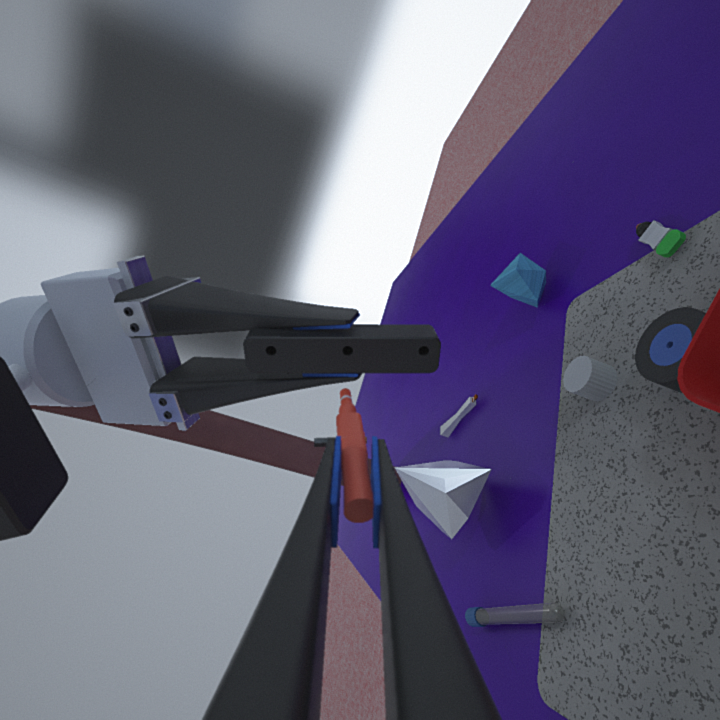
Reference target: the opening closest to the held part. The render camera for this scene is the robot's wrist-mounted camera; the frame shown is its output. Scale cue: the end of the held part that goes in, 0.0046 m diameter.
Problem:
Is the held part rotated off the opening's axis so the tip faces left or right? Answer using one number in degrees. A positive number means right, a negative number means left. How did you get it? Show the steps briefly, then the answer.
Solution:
Tip at x=345, y=392
50 mm back along its center line: x=355, y=476
If it were straight, that would be at x=344, y=478
The difference has a component of 11.5 px right
At about 3.34 px/mm, that's 11.5 / 3.34 = 3.4 mm
Its back end leans asin(3.4 / 50) = 4° that way, so its tip points left
Answer: -4

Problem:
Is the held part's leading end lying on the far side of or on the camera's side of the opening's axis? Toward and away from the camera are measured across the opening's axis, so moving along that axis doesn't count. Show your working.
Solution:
Tip at x=345, y=392, opening at x=347, y=350
Gap along the axis ≈ 22.0 mm
Pushed straight in, it lands at x=345, y=368
Its miss has a component of 17.3 px away from the camera
Scale that way ≈ 2.0 px/mm
Offset = 17.3 / 2.0 = 8.6 mm
Answer: Far side

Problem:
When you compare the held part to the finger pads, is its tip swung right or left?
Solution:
Left

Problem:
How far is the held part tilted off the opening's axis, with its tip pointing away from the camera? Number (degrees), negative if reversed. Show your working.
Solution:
Tip at x=345, y=392
50 mm back along its center line: x=355, y=476
If it were straight, that would be at x=344, y=478
The difference has a component of 1.2 px towards the camera
At about 2.58 px/mm, that's 1.2 / 2.58 = 0.5 mm
Its back end leans asin(0.5 / 50) = 1° that way, so its tip points away from the camera
Answer: +1

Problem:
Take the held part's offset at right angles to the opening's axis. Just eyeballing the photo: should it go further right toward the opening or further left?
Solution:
It should go further right.
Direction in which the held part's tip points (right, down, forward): [-0.09, -0.44, 0.89]
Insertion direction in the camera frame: [-0.02, -0.45, 0.89]
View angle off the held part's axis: 30°
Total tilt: 4°
